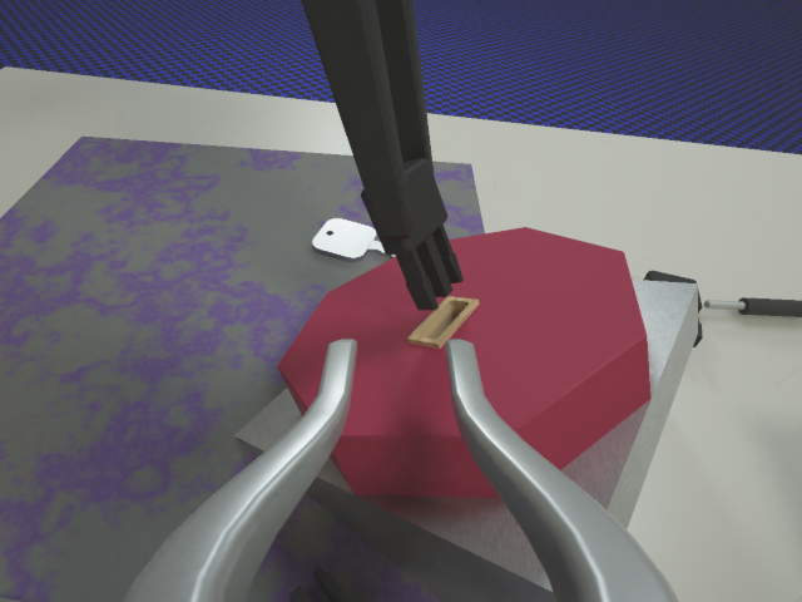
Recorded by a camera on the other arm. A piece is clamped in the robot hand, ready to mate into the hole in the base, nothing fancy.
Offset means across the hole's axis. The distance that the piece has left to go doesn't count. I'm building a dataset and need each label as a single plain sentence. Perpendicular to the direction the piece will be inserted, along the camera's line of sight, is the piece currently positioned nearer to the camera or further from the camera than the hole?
It is positioned further from the camera.
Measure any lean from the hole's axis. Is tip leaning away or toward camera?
toward
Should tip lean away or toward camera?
away
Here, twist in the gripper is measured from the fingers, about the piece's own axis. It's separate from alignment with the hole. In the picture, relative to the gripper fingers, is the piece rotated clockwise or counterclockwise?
It's rotated clockwise.
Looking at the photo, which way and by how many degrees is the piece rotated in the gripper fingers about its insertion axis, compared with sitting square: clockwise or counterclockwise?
clockwise, 19°
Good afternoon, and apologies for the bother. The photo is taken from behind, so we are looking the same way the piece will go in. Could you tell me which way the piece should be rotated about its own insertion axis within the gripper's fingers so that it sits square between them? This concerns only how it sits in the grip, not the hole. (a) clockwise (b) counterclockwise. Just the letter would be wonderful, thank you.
b
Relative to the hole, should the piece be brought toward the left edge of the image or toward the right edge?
It should be brought toward the left edge.
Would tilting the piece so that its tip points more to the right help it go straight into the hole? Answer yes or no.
no
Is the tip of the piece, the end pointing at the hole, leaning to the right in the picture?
Yes
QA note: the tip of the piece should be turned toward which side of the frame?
Left
